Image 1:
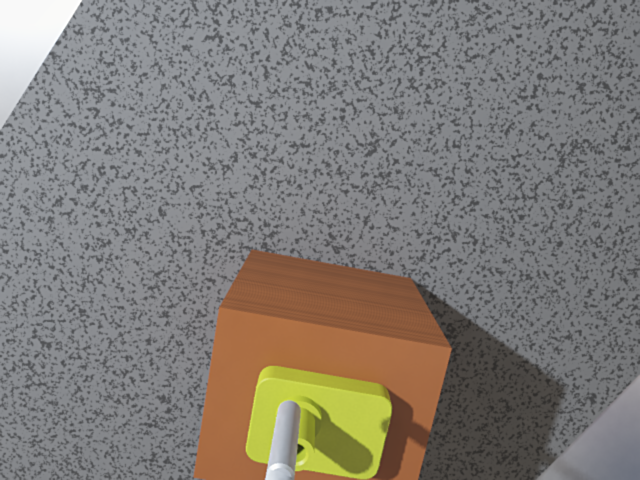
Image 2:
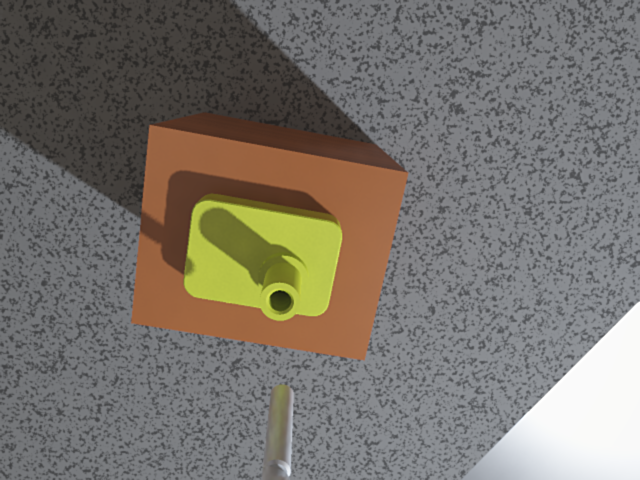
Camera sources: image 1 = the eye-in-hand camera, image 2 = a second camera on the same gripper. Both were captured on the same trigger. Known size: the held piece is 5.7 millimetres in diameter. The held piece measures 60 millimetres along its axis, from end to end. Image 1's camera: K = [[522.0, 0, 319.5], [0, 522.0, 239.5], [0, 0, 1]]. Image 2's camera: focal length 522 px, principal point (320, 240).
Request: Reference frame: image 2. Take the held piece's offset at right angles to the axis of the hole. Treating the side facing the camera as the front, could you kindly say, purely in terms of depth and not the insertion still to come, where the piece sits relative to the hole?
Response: Behind it
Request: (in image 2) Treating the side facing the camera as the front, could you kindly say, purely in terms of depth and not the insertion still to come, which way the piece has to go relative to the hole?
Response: Toward the front
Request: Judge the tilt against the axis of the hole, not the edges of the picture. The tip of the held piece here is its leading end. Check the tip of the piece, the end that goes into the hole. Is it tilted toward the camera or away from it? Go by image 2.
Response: Toward the camera
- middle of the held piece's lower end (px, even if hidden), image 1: (289, 409)
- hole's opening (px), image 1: (295, 454)
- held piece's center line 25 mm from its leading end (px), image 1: (281, 471)
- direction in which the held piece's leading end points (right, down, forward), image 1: [0.01, -0.18, 0.98]
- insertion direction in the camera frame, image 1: [0.00, -0.22, 0.98]
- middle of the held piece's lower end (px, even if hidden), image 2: (282, 392)
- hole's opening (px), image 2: (279, 301)
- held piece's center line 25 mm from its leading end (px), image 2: (276, 465)
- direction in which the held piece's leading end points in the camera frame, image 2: [-0.02, -0.31, 0.95]
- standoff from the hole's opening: 11 mm
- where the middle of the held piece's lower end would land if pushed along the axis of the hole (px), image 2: (284, 370)
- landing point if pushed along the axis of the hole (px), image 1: (292, 389)
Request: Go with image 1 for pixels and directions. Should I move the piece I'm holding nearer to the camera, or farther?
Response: I should move it farther.
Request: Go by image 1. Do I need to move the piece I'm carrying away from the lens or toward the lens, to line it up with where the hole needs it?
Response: I need to move it away from the lens.
